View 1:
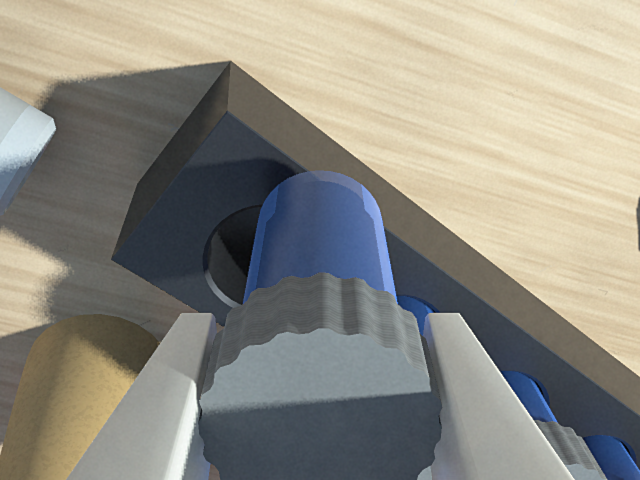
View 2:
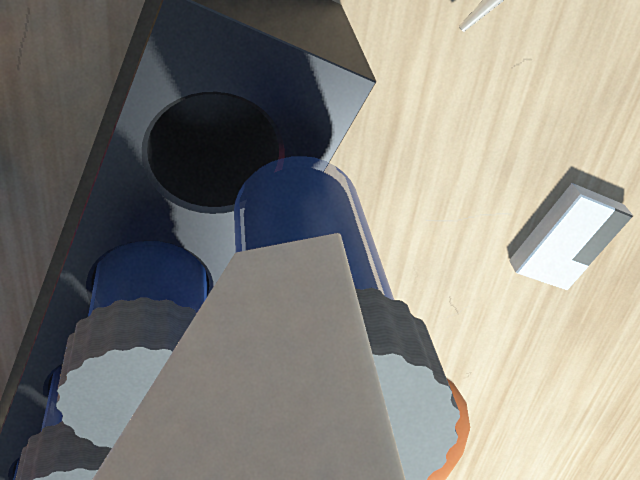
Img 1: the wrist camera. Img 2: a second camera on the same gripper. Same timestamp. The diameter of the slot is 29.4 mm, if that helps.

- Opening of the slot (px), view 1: (267, 262)
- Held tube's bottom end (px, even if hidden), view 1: (320, 226)
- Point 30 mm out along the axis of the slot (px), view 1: (271, 332)
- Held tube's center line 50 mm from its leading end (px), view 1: (320, 363)
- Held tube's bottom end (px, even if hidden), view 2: (297, 211)
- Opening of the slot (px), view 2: (214, 156)
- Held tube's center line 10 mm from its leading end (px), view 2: (301, 235)
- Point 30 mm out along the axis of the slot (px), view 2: (217, 238)
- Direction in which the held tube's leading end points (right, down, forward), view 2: [-0.12, -0.54, 0.83]
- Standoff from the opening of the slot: 11.4 mm
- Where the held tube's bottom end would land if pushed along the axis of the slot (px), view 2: (291, 182)
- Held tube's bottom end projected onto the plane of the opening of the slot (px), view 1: (315, 205)
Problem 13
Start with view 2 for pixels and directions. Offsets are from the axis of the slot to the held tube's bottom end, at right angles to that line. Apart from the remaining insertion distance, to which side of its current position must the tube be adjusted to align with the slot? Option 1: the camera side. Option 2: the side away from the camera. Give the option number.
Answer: 1
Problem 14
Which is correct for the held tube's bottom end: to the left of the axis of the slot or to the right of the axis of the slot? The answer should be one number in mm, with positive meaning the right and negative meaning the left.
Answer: 16.9
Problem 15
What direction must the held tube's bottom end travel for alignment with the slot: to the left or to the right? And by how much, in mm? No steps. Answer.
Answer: Left, 16.9 mm
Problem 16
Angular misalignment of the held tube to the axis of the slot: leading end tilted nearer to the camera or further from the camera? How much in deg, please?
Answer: Further, 6°
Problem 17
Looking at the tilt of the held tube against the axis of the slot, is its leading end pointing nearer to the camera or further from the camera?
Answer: Further
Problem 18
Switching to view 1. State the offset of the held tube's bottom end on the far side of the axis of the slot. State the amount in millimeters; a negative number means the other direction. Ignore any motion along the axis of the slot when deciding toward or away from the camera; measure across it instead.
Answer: -13.7
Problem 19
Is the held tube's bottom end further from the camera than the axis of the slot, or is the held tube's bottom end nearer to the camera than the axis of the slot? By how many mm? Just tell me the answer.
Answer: Nearer, 13.7 mm
